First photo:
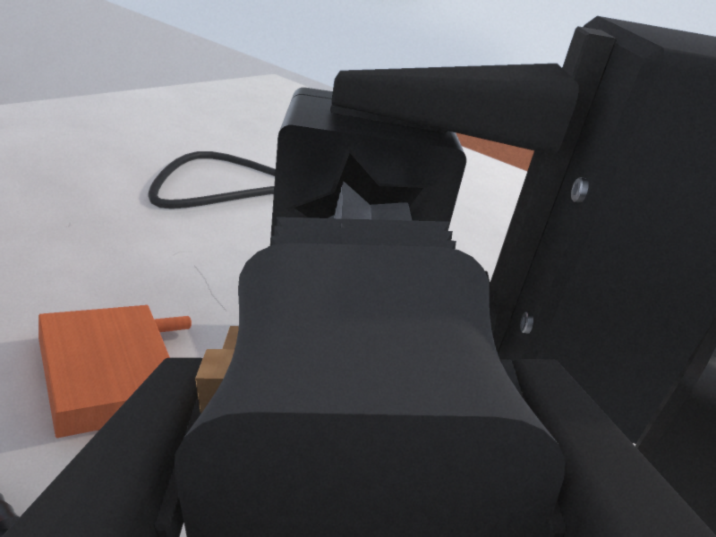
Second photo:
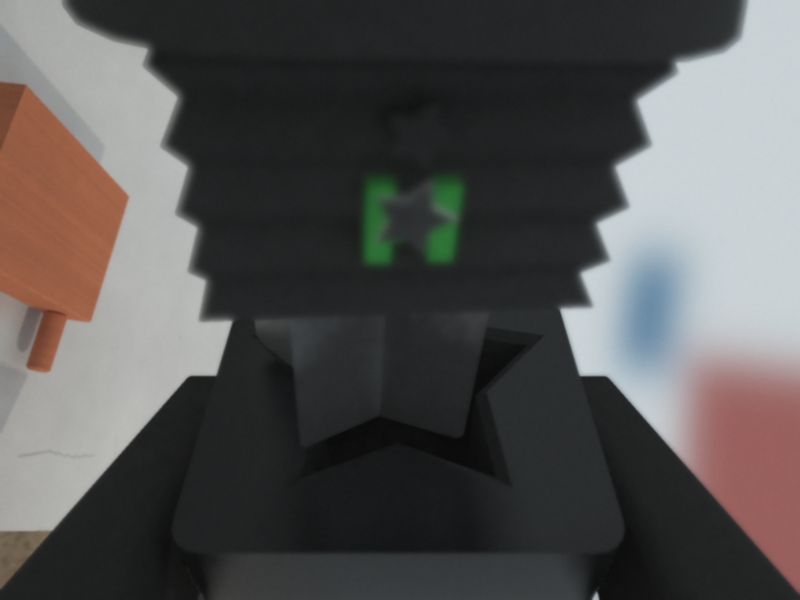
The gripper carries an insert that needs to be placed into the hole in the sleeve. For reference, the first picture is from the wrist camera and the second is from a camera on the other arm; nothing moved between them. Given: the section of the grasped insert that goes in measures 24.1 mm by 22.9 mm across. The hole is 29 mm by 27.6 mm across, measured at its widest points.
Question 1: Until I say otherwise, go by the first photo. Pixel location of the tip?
(359, 230)
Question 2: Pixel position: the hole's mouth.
(361, 218)
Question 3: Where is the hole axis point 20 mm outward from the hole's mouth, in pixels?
(361, 266)
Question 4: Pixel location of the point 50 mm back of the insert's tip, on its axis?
(363, 378)
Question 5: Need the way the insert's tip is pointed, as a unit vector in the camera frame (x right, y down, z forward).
[-0.01, -0.49, 0.87]
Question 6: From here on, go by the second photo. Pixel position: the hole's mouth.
(398, 370)
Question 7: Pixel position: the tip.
(373, 365)
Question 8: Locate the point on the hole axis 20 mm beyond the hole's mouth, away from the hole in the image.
(398, 209)
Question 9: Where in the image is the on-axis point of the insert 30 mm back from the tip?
(385, 83)
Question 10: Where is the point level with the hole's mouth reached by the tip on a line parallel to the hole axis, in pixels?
(373, 370)
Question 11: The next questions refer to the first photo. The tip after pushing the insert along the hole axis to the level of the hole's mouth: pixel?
(359, 228)
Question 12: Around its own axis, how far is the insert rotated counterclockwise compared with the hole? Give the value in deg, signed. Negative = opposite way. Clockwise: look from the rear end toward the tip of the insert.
7
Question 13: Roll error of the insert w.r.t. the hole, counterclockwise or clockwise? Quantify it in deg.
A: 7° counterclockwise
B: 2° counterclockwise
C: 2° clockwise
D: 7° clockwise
A
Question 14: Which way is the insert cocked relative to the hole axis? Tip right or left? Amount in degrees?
Left, 1°
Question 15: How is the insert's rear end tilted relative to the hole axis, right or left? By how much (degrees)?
Right, 1°
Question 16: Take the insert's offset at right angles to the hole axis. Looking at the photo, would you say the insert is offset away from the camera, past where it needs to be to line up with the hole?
Yes
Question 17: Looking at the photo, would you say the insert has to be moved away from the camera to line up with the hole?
No
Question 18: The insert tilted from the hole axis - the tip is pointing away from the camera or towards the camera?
Away
